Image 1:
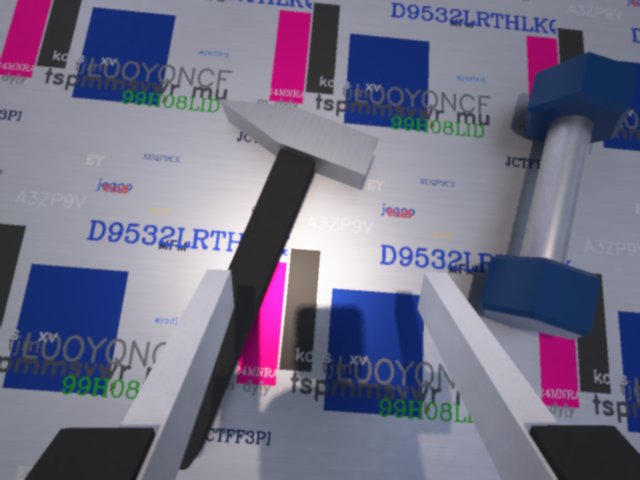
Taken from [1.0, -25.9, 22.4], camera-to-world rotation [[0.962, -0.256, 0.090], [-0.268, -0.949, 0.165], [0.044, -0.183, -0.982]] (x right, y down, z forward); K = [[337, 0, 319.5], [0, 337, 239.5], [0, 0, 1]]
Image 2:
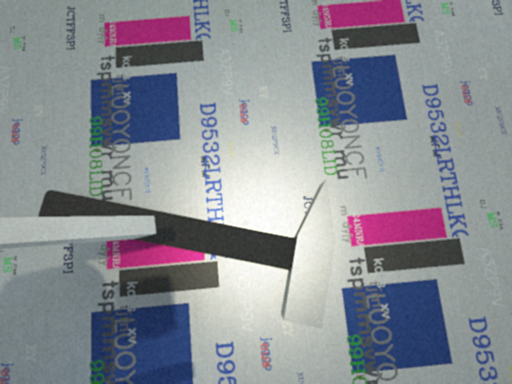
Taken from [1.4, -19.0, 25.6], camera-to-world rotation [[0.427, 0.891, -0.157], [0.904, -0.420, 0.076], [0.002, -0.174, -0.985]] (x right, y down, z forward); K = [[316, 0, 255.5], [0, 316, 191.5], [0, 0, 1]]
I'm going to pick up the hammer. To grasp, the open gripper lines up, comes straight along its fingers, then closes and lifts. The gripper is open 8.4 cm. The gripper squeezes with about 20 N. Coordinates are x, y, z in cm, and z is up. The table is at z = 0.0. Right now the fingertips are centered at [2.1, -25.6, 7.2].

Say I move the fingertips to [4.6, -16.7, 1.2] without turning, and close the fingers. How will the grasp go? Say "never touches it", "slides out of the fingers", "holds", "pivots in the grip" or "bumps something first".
holds
